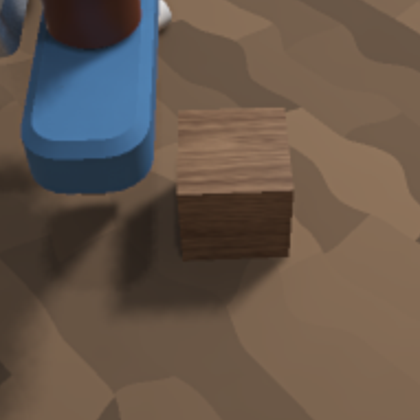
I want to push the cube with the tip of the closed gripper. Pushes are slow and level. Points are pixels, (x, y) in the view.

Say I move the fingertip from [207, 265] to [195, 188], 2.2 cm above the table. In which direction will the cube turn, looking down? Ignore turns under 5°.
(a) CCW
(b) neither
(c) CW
c
